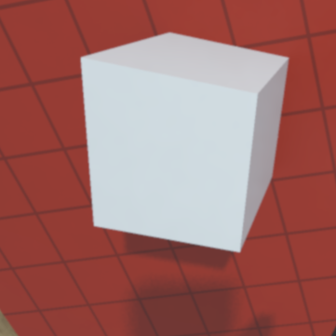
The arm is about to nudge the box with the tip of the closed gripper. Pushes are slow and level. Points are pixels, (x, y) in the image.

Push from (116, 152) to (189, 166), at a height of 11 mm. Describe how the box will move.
It slides, and turns counterclockwise by about 30° (seen from above).
